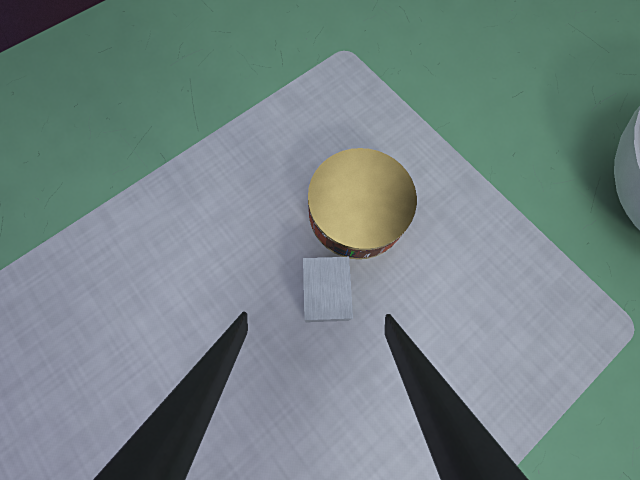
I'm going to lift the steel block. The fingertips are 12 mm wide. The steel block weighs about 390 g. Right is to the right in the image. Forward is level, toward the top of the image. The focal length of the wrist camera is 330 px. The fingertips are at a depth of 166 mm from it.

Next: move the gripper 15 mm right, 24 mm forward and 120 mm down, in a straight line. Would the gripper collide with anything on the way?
Yes.

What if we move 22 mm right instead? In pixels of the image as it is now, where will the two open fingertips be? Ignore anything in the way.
(290, 321) and (427, 323)

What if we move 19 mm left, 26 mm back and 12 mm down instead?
(213, 374) and (346, 376)

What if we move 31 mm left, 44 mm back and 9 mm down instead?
(181, 415) and (323, 416)

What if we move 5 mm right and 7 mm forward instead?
(257, 307) and (393, 309)

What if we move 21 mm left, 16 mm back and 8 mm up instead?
(195, 355) and (344, 357)

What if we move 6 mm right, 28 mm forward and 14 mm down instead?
(266, 272) and (387, 274)

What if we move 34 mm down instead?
(258, 324) and (373, 326)

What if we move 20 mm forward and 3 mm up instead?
(249, 280) and (384, 282)
